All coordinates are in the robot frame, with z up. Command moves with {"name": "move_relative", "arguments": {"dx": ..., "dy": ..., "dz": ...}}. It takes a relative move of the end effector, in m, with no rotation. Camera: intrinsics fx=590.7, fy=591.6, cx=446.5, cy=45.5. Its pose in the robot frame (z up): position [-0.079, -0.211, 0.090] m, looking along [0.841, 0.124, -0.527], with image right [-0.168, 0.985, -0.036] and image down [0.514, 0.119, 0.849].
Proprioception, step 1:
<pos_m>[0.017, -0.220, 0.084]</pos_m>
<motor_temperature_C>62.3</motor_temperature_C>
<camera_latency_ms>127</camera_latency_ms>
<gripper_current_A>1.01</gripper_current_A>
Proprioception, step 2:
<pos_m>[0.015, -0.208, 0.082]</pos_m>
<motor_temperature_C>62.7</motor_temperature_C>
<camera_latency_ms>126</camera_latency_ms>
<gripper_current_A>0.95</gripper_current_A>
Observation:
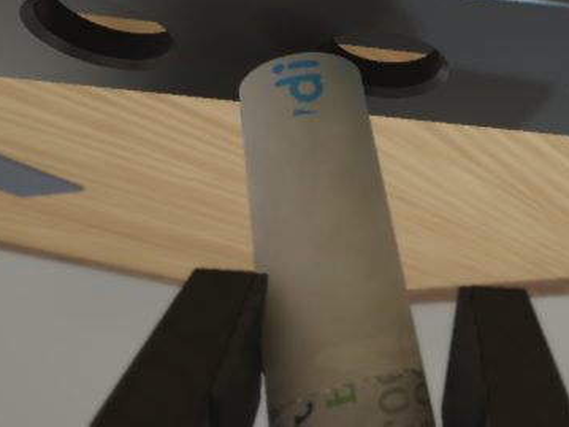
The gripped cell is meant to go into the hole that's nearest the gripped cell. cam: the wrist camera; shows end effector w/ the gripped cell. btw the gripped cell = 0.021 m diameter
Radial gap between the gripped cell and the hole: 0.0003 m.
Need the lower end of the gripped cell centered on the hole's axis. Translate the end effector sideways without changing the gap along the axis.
{"name": "move_relative", "arguments": {"dx": -0.002, "dy": 0.014, "dz": 0.000}}

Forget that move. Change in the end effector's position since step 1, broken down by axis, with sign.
[-0.002, 0.012, -0.002]

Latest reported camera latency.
126 ms
